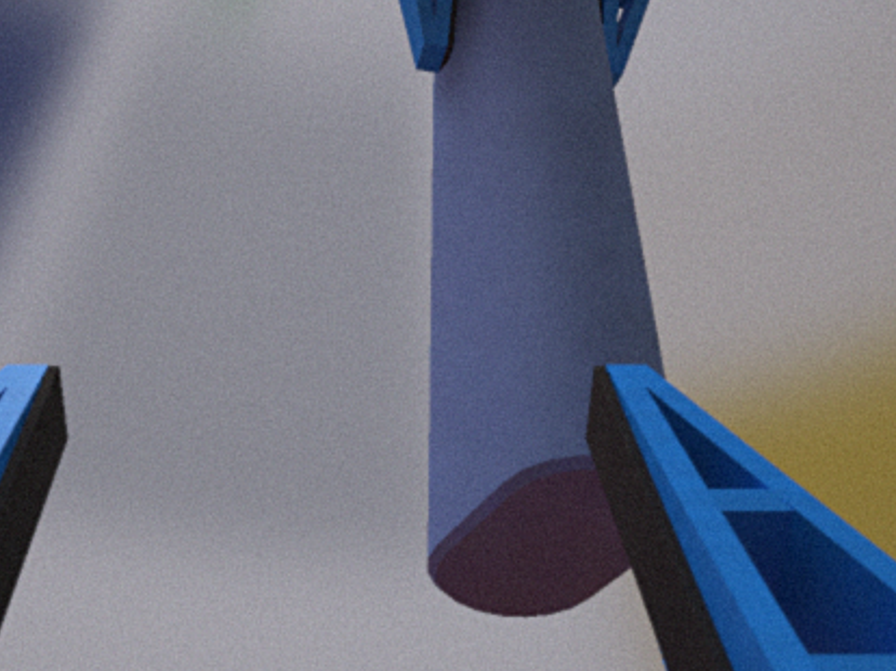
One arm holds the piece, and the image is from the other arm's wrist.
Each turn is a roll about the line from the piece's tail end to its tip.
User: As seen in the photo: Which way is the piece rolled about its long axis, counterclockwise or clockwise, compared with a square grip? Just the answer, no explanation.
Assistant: clockwise
